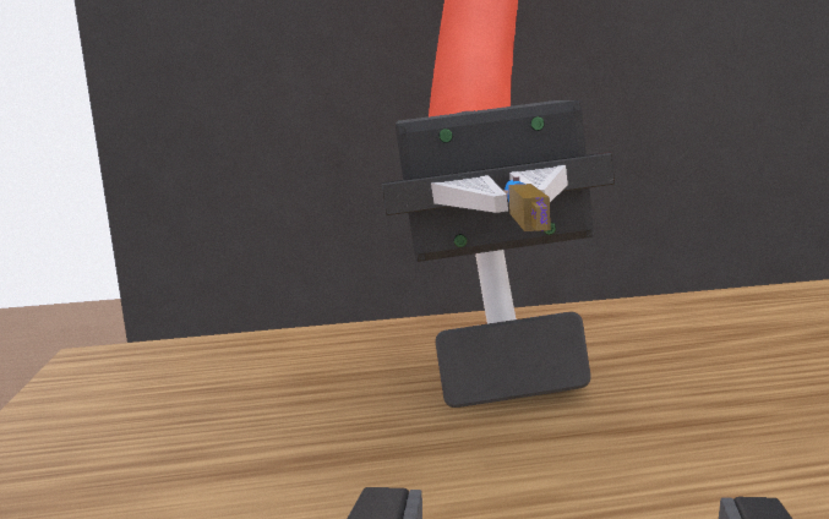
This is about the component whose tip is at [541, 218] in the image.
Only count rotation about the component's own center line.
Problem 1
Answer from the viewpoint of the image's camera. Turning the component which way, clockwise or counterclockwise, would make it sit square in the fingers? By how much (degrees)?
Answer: counterclockwise, 5°

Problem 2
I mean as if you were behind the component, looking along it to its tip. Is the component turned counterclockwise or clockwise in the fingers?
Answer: counterclockwise
